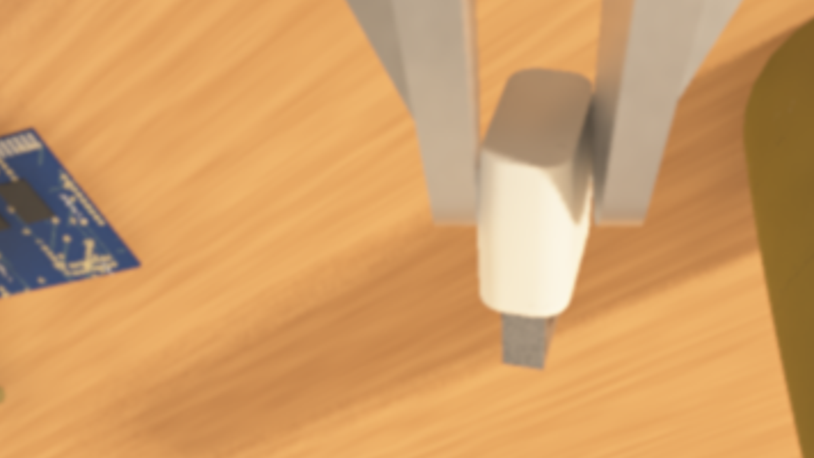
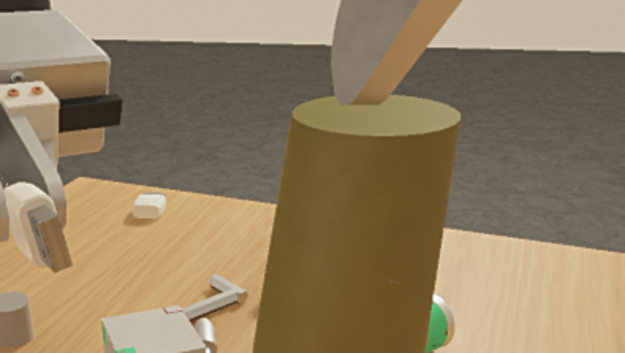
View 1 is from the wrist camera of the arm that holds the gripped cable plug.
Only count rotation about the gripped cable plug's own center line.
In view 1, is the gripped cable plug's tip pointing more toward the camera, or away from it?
away

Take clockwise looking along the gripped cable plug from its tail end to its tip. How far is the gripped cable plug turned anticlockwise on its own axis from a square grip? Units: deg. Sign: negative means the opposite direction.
-12
